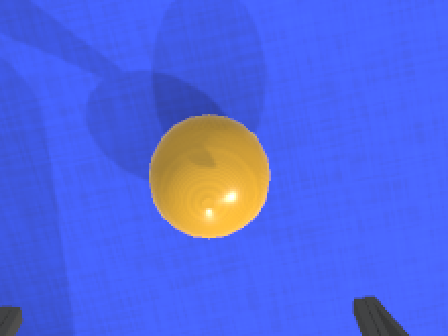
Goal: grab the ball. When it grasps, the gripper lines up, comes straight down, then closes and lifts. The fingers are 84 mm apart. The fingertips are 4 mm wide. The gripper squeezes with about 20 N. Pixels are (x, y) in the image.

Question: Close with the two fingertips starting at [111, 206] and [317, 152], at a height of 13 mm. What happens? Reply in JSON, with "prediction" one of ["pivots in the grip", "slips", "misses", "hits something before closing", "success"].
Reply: {"prediction": "success"}
